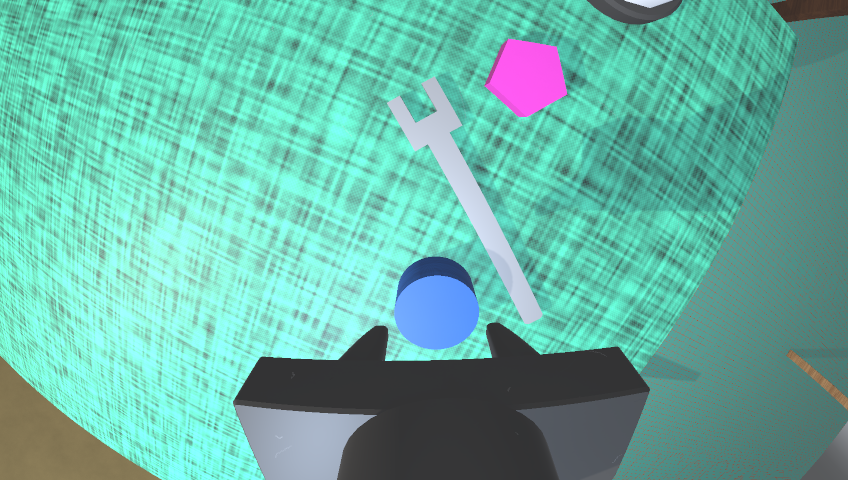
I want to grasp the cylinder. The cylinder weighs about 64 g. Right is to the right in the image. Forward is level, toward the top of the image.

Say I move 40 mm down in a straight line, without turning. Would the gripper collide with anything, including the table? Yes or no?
No
